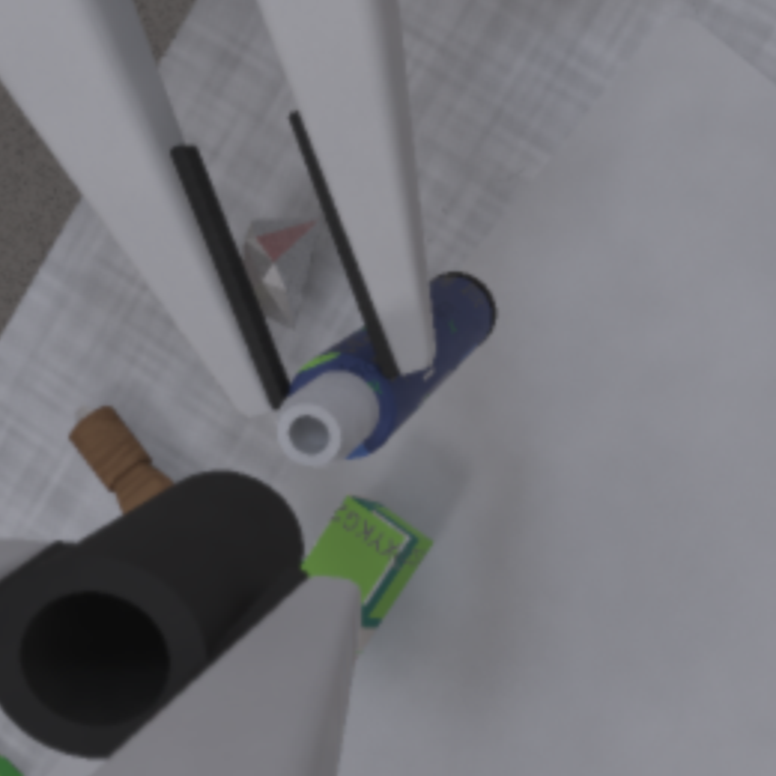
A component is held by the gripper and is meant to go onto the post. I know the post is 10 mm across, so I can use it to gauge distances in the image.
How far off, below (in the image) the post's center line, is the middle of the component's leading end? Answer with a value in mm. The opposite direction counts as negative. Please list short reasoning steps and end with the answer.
Leading end at (226, 544), post at (309, 435)
Gap along the axis ≈ 30.8 mm
Pushed straight on, it lands at (309, 468)
Its miss has a component of 34.0 px down in the image
Scale that way ≈ 7.95 px/mm
Offset = 34.0 / 7.95 = 4.3 mm
Answer: 4.3
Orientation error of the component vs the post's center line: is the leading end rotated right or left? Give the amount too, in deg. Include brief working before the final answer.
Leading end at (226, 544)
30 mm back along its center line: (148, 613)
If it were straight, that would be at (107, 653)
The difference has a component of 45.7 px right
At about 12.08 px/mm, that's 45.7 / 12.08 = 3.8 mm
Its rear end leans asin(3.8 / 30) = 7° that way, so its leading end points left
Answer: 7 degrees left
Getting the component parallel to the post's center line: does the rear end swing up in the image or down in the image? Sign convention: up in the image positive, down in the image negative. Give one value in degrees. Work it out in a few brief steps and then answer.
Leading end at (226, 544)
30 mm back along its center line: (148, 613)
If it were straight, that would be at (107, 653)
The difference has a component of 38.3 px up in the image
At about 11.29 px/mm, that's 38.3 / 11.29 = 3.4 mm
Its rear end leans asin(3.4 / 30) = 7° that way, so its leading end points down in the image
Answer: -7
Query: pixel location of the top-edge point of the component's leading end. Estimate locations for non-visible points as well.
(217, 469)
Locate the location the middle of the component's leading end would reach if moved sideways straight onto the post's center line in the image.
(225, 504)
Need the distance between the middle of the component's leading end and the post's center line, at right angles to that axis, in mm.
4.3
